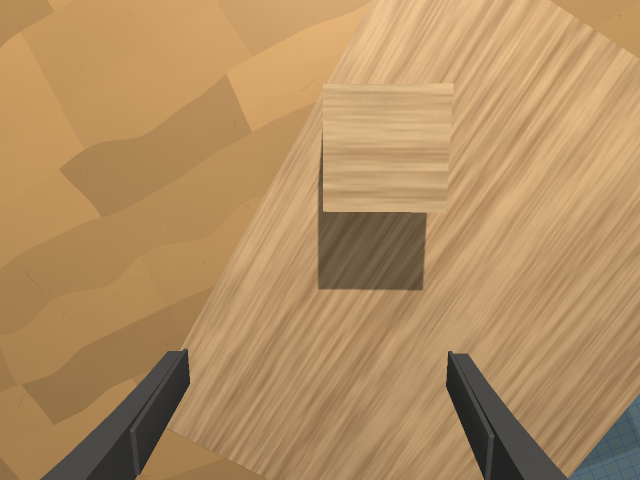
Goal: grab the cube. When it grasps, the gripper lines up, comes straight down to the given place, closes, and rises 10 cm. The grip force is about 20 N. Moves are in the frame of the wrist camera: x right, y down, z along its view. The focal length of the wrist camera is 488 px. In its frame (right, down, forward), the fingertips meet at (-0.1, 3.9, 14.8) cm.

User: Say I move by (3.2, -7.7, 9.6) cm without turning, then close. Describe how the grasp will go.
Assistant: It's held firmly, and lifts cleanly.
